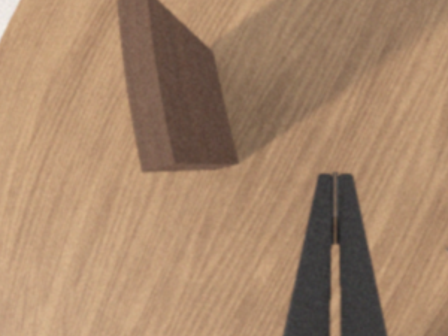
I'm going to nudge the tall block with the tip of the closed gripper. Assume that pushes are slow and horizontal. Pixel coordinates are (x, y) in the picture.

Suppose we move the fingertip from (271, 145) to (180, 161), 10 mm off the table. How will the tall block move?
It slides, and turns clockwise by about 50° (seen from above).
